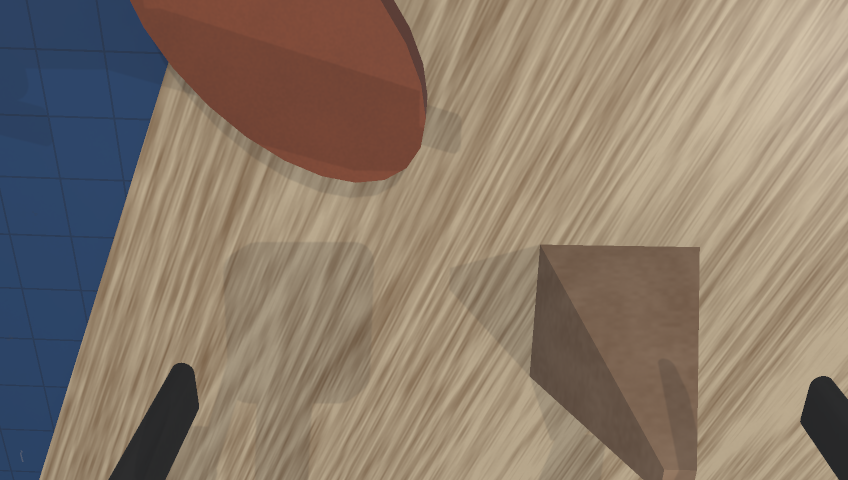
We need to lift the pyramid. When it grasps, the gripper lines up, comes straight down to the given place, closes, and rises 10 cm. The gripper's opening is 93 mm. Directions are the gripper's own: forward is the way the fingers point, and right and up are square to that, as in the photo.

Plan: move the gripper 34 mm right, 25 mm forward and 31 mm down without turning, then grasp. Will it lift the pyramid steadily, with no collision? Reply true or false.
true

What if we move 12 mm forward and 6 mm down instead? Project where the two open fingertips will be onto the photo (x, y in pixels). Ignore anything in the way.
(221, 374) and (766, 385)

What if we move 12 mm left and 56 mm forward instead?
(216, 236) and (636, 244)

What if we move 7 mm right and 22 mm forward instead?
(274, 315) and (790, 325)
